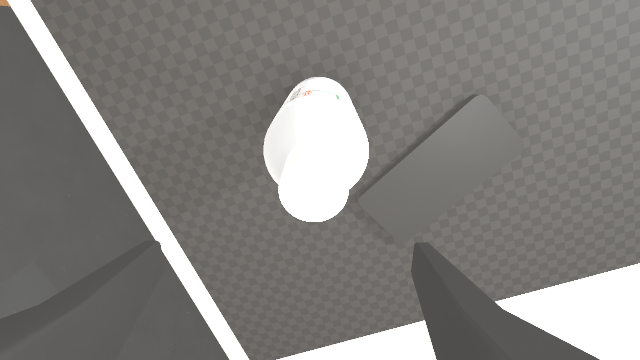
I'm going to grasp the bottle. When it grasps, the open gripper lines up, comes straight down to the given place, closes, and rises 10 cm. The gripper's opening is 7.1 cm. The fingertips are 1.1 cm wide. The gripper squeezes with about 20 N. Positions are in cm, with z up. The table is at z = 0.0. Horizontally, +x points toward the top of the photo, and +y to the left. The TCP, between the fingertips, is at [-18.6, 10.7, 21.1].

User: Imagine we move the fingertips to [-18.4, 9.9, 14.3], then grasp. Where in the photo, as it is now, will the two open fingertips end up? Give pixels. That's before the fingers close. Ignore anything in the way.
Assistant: [243, 167] and [396, 167]

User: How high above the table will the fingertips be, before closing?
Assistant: 14.3 cm

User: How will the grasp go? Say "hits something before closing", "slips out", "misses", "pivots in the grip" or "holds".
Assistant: holds

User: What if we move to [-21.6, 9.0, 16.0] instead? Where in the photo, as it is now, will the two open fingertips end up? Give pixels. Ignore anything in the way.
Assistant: [260, 246] and [416, 247]

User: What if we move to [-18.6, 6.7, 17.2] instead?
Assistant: [309, 197] and [491, 198]

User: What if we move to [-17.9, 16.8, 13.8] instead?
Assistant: [100, 154] and [248, 154]
